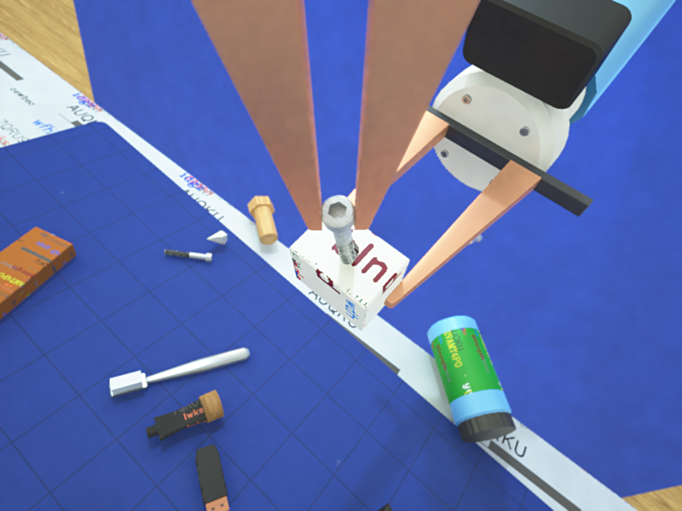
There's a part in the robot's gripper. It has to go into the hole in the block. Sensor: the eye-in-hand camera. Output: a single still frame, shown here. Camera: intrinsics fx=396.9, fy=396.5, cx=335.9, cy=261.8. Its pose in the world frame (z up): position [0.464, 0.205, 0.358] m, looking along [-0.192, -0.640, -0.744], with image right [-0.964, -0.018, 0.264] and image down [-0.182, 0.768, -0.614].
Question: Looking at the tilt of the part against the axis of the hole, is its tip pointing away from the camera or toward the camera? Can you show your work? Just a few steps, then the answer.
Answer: If it were straight, the part would be seen about 27° from end-on
It's seen about 17° from end-on
Its tail end leans 27 - 17 = 10° toward the camera, so its tip points away from the camera
Final answer: away
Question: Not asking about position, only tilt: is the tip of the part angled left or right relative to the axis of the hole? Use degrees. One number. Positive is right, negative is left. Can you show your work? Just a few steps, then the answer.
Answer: Tip at (347, 257)
30 mm back along its center line: (341, 229)
If it were straight, that would be at (349, 213)
The difference has a component of 7.1 px left
At about 3.27 px/mm, that's 7.1 / 3.27 = 2.2 mm
Its tail end leans asin(2.2 / 30) = 4° that way, so its tip points right
Final answer: 4
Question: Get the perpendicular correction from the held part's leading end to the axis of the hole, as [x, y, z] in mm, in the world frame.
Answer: [-0.4, -3.4, 1.0]
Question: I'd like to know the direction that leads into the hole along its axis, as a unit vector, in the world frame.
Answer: [-0.26, -0.24, -0.93]
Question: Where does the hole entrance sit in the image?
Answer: (349, 250)
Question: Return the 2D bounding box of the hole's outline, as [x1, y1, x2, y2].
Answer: [339, 241, 359, 258]
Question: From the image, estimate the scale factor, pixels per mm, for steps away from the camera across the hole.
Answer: 2.3
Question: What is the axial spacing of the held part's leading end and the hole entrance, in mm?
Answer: 0.7 mm
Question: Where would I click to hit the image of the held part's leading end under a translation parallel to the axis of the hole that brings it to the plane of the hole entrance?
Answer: (347, 258)
